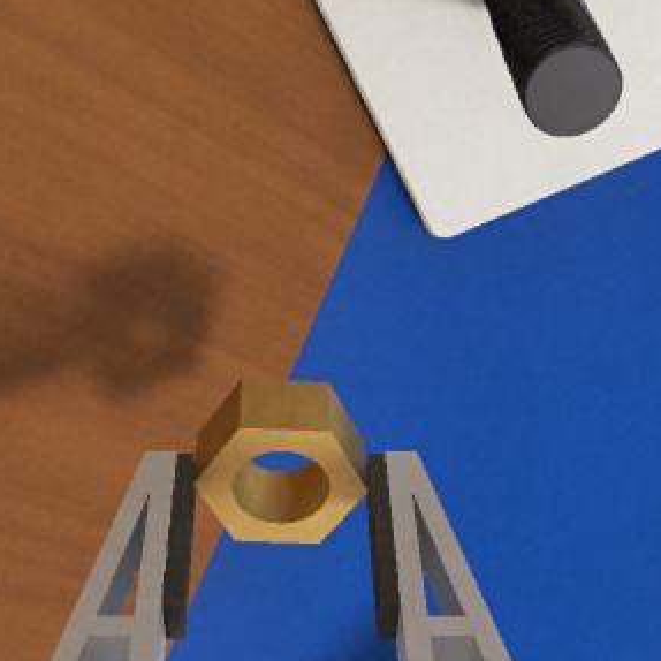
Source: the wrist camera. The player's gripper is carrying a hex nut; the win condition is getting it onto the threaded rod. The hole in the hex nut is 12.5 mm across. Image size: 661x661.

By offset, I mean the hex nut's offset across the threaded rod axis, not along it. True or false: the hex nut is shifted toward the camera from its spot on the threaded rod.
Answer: False
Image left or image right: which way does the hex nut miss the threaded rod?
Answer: Image left
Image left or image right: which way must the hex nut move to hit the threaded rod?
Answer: Image right
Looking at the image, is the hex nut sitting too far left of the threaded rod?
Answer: Yes
